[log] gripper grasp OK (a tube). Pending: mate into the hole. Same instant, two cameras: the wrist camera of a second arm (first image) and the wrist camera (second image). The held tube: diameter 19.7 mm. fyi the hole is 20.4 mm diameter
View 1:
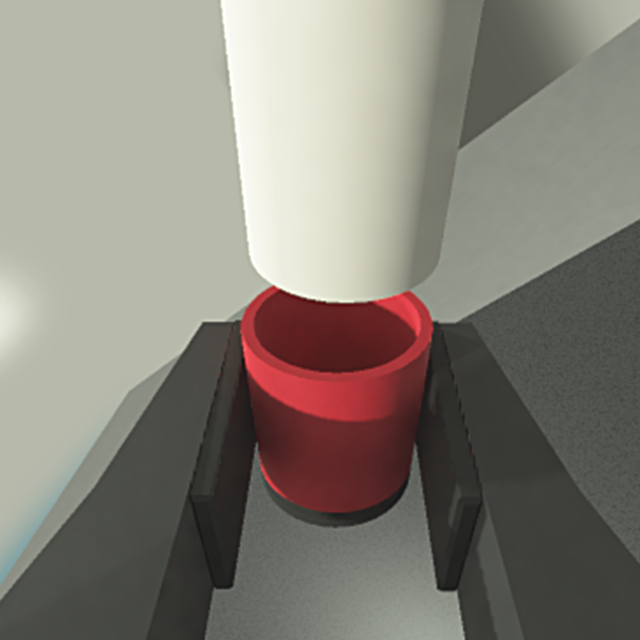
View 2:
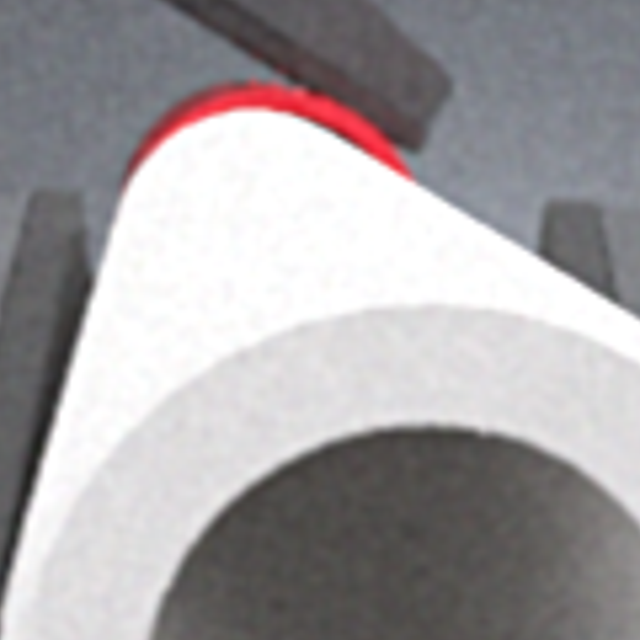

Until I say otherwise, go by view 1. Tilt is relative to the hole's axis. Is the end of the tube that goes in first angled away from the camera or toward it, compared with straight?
away
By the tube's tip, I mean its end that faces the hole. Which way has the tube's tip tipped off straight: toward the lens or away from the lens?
Away from the lens, by 3°.
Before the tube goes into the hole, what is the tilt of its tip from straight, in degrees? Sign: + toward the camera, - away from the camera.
-3°
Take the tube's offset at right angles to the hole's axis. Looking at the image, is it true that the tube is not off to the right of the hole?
No
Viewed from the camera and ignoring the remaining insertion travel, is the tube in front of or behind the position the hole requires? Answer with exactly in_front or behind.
in_front
